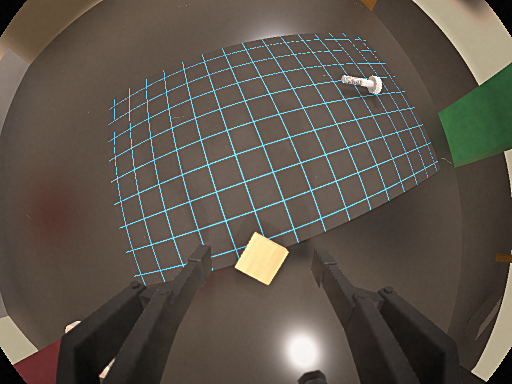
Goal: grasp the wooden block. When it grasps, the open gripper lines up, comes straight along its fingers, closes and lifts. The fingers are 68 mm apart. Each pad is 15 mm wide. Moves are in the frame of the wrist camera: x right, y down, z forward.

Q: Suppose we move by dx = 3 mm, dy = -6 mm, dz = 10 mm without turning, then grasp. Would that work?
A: Yes
